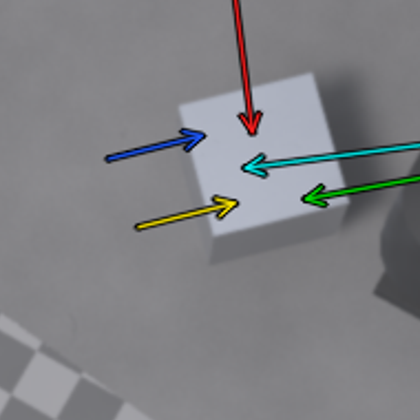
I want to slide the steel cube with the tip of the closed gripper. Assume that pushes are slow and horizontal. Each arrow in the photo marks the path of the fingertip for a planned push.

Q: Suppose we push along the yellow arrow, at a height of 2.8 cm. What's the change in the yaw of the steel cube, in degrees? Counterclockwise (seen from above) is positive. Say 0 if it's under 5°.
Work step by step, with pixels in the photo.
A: The push goes from [138, 227] to [234, 203].
In the photo, it goes mostly right.
The center of mass is at [259, 171]. Projected to the push's height, it's at [261, 160].
The push's line passes below the center of mass.
Pushing right, below the center of mass, turns it counterclockwise.
Answer: 22
